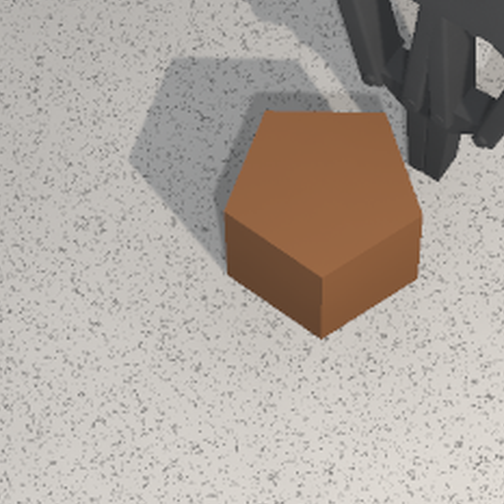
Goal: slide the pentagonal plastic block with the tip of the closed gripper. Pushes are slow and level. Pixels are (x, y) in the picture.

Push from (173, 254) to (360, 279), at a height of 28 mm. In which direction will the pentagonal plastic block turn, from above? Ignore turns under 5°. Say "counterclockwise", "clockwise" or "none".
counterclockwise
